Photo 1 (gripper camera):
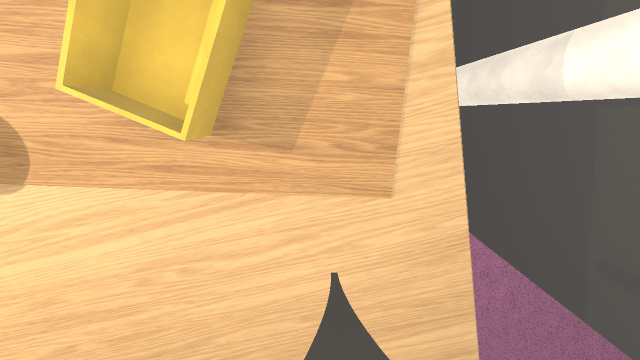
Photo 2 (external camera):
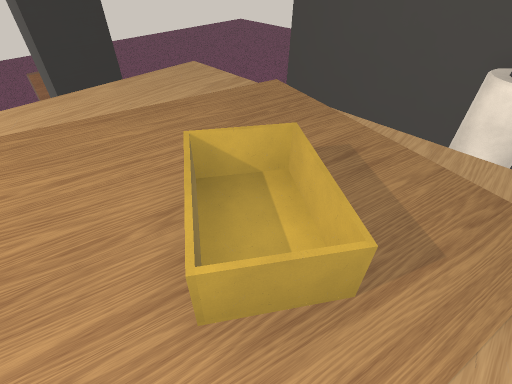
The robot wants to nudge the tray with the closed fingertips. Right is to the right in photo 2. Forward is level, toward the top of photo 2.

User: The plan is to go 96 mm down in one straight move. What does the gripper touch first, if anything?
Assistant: The table
